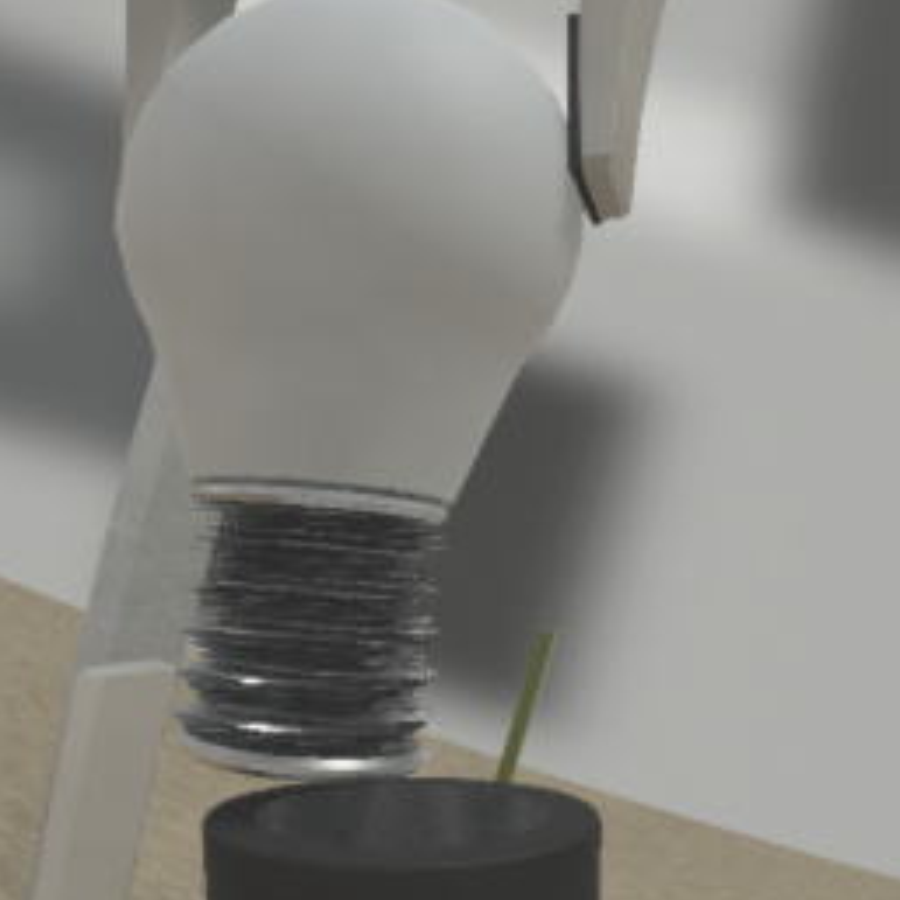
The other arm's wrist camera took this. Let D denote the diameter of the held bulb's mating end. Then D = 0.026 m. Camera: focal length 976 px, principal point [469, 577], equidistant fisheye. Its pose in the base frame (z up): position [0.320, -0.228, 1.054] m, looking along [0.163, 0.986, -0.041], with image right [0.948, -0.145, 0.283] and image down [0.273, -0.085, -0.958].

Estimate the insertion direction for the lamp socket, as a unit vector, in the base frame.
[0.27, -0.11, -0.96]
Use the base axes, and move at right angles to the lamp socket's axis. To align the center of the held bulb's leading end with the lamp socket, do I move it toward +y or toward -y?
-y
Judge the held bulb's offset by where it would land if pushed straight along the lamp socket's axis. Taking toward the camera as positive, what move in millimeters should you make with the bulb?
5 mm
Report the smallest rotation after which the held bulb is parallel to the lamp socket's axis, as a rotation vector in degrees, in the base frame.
[-1, -5, 0]
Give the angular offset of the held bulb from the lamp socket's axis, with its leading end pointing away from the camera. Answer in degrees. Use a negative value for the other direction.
1
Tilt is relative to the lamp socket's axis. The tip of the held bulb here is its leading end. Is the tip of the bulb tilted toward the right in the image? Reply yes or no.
no
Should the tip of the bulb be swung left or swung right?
It should be swung right.
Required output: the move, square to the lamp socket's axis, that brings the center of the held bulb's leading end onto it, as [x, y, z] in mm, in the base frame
[9.0, -5.2, 3.2]
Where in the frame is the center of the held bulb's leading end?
[301, 756]
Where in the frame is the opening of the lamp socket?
[401, 812]
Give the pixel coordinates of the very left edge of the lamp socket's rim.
[256, 813]
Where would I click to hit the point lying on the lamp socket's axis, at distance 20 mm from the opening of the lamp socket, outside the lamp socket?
[399, 601]
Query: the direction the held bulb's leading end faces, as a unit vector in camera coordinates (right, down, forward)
[-0.08, 1.00, -0.01]
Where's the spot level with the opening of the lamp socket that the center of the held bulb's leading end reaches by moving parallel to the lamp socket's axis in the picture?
[302, 802]
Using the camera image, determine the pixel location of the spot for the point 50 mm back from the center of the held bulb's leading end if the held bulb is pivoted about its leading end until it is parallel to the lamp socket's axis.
[304, 262]
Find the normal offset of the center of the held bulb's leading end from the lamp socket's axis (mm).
11 mm
